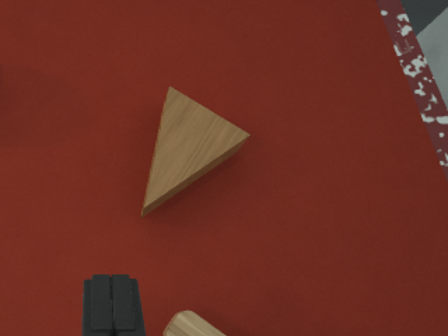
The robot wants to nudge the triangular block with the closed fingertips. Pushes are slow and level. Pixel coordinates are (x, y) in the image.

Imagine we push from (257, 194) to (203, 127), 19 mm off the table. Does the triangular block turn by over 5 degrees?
Yes
